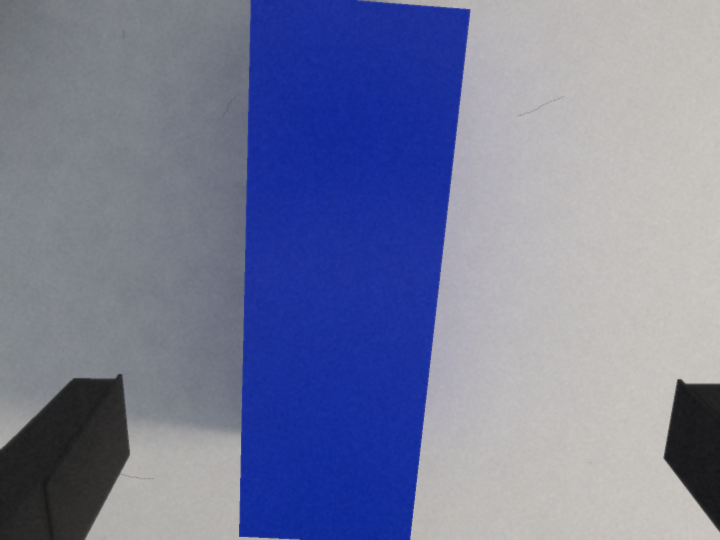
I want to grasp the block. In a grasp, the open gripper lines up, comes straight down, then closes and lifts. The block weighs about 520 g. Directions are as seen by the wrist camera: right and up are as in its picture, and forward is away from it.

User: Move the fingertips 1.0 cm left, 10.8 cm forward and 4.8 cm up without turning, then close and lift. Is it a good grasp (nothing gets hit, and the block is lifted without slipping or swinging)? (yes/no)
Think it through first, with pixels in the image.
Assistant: Open fingertips: (205, 204) and (495, 208)
Their height above the table: 2.5 cm
Way in: clear.
The fingers overlap it by 3.7 cm from their tips.
Width at the pads: 5.7 cm
Once gripped, the pads press on it head-on.
Weight: about 520 g
Center of mass: (341, 272), 2.1 cm horizontally from the middle of where it's gripped
The pads can hold that.
Answer: yes

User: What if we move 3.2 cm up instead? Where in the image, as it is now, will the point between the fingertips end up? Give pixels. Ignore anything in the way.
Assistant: (400, 236)

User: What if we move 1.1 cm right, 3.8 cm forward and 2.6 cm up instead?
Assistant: (438, 272)

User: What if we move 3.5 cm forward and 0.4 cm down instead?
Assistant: (391, 401)

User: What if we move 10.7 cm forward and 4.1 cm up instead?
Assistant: (381, 224)

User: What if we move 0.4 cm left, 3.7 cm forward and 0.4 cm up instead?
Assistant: (374, 364)

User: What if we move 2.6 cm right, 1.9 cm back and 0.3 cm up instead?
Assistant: (583, 424)

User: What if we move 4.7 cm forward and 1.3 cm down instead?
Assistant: (389, 429)

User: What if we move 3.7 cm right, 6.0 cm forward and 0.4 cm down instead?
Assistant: (526, 382)
